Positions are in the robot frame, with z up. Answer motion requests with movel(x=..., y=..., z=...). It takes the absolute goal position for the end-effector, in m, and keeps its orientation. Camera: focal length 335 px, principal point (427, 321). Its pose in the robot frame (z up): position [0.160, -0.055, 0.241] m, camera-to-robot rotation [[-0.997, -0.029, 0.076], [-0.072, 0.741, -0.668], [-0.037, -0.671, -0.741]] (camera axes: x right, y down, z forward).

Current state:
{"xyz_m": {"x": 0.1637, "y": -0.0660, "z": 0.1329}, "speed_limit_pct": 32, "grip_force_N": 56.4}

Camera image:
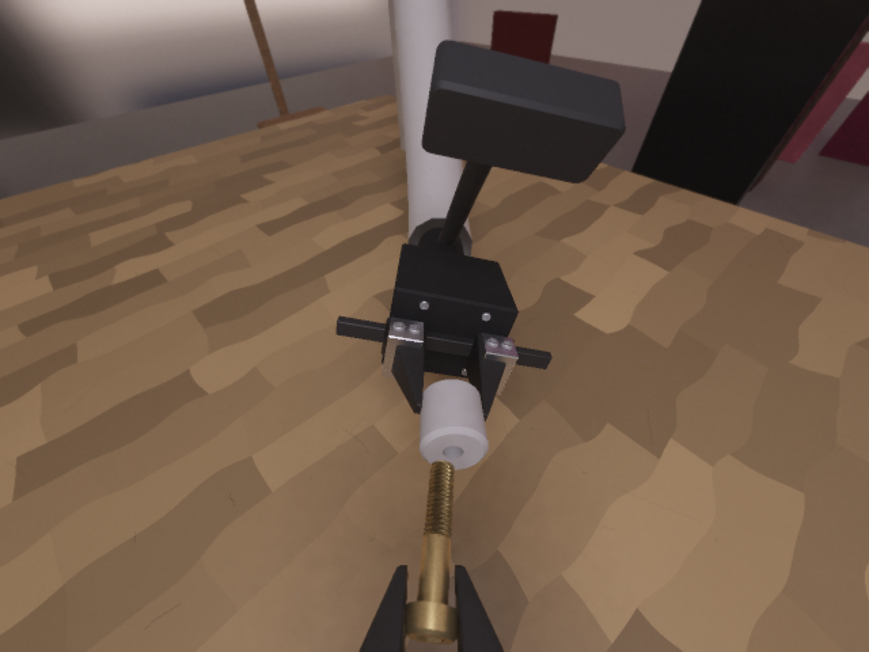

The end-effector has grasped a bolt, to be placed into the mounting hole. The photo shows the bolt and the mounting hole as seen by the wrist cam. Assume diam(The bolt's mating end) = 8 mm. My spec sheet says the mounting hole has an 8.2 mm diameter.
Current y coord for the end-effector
-0.0660 m
